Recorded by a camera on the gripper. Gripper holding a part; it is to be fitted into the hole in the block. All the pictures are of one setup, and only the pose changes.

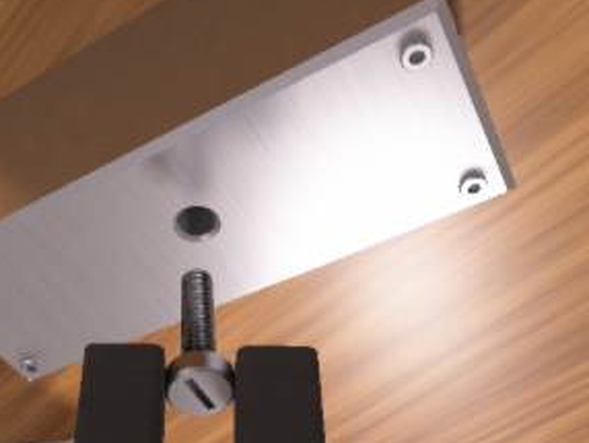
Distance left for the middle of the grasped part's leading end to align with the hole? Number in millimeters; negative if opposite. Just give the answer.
0
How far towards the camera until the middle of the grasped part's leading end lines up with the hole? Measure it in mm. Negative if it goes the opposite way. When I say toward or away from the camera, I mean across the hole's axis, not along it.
2
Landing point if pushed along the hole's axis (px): (197, 233)
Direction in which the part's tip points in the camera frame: [0.02, -0.69, 0.72]

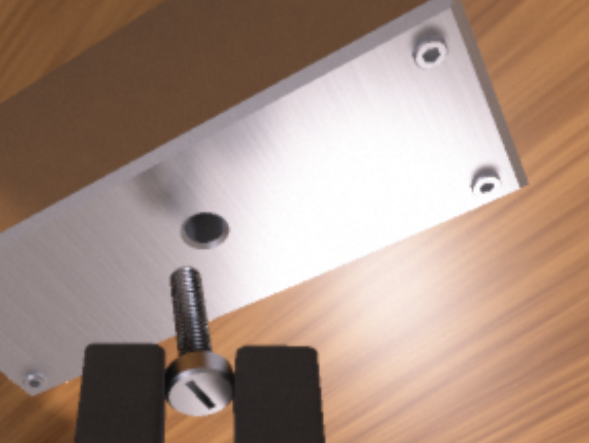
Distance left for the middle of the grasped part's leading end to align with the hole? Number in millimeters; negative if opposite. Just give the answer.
-3
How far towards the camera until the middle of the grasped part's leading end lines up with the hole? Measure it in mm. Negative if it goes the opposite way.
2
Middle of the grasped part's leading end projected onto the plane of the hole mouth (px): (183, 244)
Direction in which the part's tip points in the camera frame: [-0.06, -0.71, 0.70]

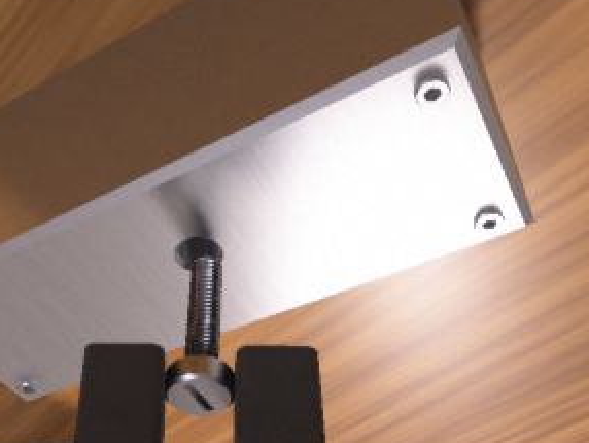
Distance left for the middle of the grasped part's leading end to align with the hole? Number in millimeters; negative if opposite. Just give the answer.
1
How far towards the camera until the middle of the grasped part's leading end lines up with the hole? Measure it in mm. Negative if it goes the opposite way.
0
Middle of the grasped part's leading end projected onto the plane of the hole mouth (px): (207, 253)
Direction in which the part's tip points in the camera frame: [0.09, -0.79, 0.61]

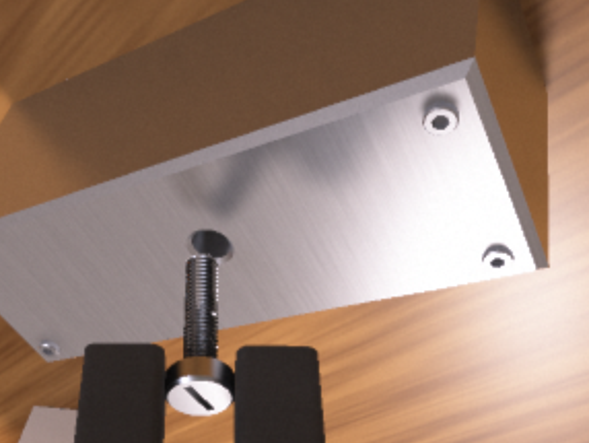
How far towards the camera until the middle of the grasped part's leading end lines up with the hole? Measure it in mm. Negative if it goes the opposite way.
-3
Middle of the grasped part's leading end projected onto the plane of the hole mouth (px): (211, 234)
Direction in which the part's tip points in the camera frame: [0.05, -0.81, 0.58]

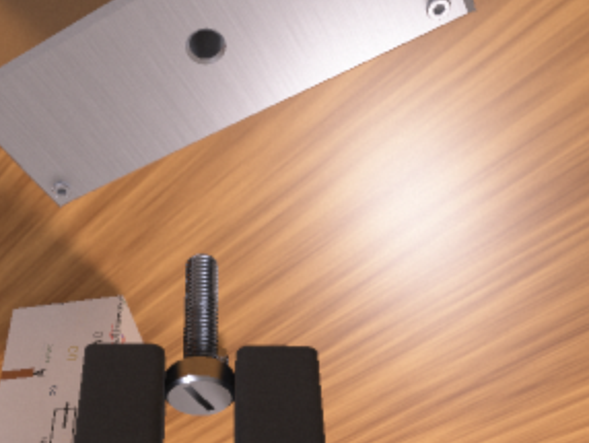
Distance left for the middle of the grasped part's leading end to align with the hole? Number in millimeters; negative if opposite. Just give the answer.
0
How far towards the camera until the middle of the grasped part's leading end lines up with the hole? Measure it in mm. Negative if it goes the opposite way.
0
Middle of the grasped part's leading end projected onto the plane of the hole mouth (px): (205, 46)
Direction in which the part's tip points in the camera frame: [0.05, -0.81, 0.58]

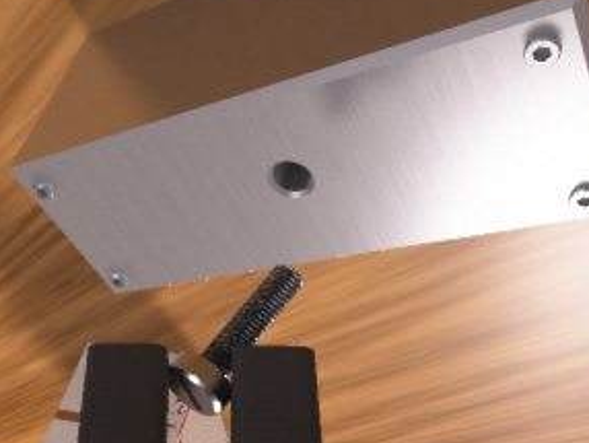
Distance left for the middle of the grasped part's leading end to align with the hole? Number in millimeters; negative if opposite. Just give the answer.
4
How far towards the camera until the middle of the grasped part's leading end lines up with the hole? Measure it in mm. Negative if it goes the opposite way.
-1
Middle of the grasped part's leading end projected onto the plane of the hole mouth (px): (317, 184)
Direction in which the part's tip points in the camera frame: [0.61, -0.70, 0.37]
